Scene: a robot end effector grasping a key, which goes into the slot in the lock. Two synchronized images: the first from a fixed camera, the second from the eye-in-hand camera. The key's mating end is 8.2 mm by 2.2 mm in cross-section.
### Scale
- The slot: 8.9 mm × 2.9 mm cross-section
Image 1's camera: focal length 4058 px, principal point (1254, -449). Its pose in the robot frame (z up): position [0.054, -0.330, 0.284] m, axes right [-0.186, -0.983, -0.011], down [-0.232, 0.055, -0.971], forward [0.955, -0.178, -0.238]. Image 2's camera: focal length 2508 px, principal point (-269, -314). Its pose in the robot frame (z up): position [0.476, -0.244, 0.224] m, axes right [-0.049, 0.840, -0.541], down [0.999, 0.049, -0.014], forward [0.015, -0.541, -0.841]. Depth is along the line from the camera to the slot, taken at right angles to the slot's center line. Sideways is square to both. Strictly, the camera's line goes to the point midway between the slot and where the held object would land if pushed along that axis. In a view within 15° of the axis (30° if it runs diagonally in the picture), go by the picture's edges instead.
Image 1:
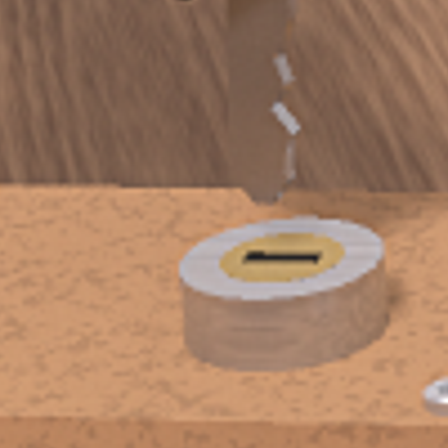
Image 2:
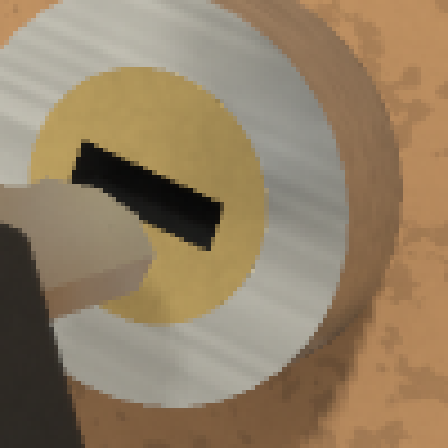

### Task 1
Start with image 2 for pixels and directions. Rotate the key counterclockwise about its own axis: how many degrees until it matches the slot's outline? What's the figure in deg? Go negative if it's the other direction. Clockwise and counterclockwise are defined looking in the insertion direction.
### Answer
9
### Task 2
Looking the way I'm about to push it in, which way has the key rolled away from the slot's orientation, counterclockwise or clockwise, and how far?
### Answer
Clockwise, 9°.
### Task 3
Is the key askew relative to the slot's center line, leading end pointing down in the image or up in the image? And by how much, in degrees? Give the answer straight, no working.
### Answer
3° down
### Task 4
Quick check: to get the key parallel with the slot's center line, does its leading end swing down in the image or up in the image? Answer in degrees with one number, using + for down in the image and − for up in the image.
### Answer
-3
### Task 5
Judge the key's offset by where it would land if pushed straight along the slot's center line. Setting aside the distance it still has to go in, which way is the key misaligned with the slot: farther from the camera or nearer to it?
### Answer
Nearer
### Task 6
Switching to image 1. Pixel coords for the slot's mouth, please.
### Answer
(282, 257)
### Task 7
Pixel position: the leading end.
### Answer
(267, 200)
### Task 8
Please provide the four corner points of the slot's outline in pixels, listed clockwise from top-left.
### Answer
(248, 252), (323, 253), (316, 263), (240, 262)
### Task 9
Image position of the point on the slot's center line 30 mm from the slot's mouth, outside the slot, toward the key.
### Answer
(264, 13)
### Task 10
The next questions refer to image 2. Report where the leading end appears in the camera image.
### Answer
(109, 219)
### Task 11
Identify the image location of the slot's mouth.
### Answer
(145, 195)
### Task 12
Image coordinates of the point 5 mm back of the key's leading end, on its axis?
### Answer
(65, 232)
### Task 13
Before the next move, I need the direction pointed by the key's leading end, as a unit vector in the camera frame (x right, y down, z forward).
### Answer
[0.58, 0.04, 0.81]
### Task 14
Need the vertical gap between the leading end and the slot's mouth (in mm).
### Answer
7.3
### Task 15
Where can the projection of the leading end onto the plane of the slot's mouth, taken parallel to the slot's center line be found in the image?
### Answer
(164, 197)
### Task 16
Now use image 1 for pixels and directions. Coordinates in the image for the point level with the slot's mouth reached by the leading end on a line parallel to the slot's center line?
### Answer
(271, 258)
